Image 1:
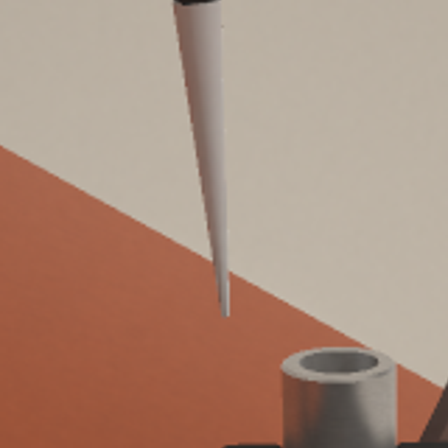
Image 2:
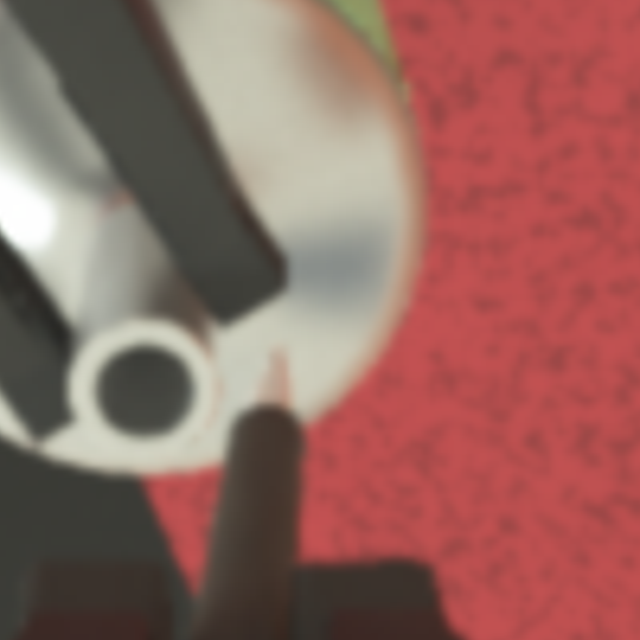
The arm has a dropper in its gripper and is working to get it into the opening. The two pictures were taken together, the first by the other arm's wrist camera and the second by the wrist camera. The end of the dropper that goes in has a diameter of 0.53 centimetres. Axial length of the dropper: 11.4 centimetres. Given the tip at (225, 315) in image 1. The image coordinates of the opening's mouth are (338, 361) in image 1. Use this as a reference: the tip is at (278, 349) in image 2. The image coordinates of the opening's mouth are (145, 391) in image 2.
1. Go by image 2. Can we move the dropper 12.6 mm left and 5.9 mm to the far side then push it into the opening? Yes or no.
No. Swing the dropper's tail end 3.2° right and 9.4° to the far side, pivoting on its tip. Then make that move, and slide it straight in.
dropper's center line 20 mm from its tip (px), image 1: (211, 157)
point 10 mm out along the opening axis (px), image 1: (337, 282)
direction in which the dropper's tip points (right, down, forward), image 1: [0.06, 0.87, 0.48]
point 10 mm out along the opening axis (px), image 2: (144, 430)
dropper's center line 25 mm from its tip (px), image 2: (271, 405)
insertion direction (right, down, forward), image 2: [0.01, -0.40, 0.92]
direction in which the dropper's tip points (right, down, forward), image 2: [0.08, -0.24, 0.97]
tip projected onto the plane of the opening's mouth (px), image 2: (276, 327)
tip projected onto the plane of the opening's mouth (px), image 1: (227, 360)
